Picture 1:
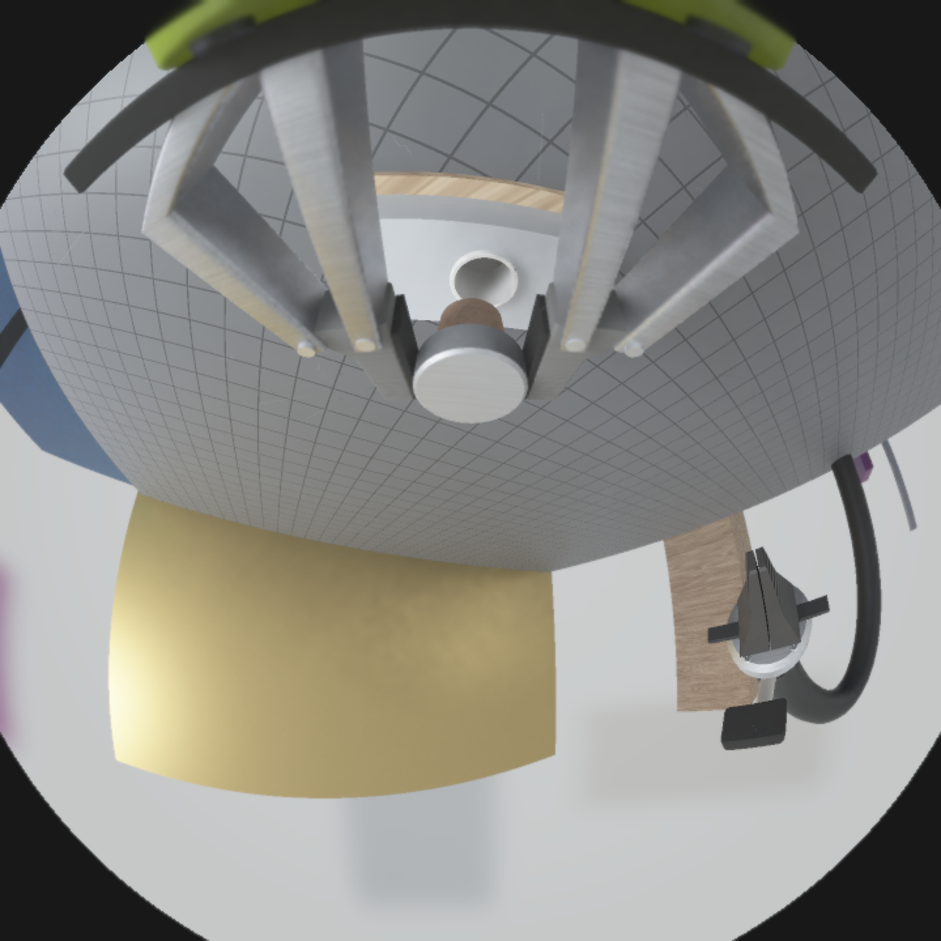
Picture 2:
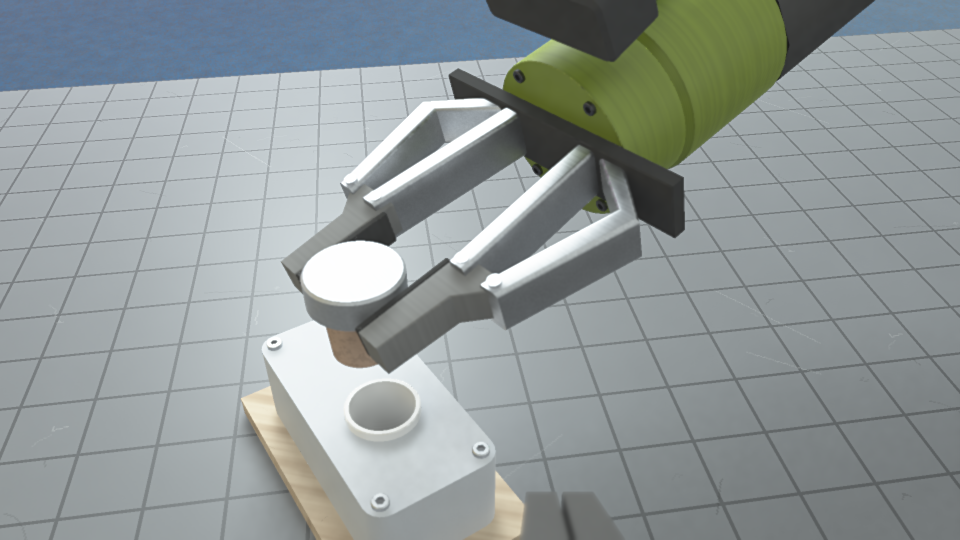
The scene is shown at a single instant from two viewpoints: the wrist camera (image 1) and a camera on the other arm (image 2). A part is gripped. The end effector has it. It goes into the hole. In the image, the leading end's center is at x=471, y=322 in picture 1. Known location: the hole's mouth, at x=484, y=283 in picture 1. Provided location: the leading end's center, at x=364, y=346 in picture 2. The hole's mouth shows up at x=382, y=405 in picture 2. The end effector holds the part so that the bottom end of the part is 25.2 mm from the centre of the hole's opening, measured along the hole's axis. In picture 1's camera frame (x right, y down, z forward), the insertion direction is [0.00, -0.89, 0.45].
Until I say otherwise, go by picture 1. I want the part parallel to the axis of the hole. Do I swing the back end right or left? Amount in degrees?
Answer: 0°
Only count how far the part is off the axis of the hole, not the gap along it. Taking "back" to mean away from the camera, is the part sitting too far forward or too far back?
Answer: too far back
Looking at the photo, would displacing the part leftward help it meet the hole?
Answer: No
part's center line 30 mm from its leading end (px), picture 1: x=470, y=387
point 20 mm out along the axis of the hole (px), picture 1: x=485, y=311
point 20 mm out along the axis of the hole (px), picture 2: x=377, y=363
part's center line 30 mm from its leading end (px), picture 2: x=354, y=274
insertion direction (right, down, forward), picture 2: [0.01, 0.80, 0.61]
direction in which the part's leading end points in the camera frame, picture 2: [0.02, 0.80, 0.60]
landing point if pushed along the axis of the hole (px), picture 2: x=370, y=398
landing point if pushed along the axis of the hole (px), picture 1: x=471, y=285
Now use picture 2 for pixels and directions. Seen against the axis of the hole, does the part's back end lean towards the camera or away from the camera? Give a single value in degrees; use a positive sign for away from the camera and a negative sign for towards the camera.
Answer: 0
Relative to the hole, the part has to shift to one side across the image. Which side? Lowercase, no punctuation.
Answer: right
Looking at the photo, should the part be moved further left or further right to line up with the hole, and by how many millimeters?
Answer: Further right, 4 mm
